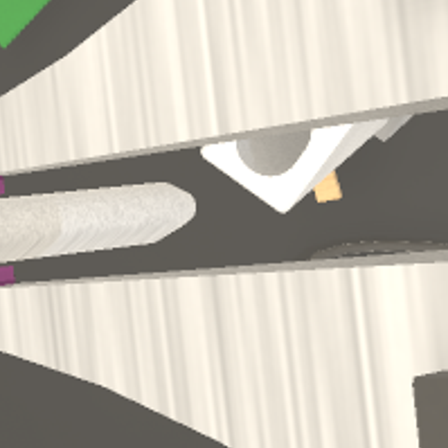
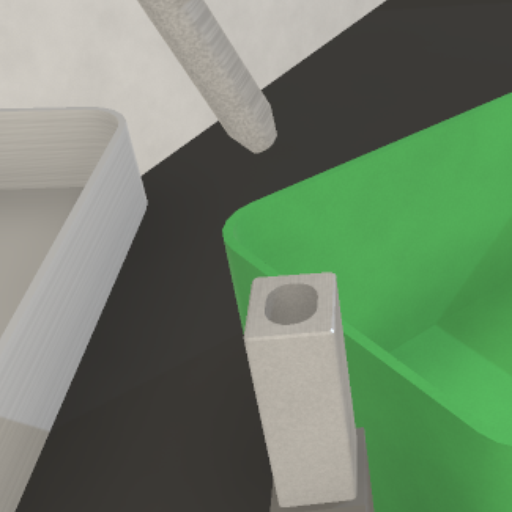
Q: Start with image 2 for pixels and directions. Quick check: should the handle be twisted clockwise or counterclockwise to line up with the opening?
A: counterclockwise
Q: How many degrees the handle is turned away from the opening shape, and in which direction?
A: 15° clockwise
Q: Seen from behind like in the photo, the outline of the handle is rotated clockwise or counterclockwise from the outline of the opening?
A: clockwise
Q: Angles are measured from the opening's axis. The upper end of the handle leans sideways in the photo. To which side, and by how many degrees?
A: Left, 22°
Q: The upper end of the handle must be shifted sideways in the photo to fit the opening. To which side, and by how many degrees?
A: Right, 22°
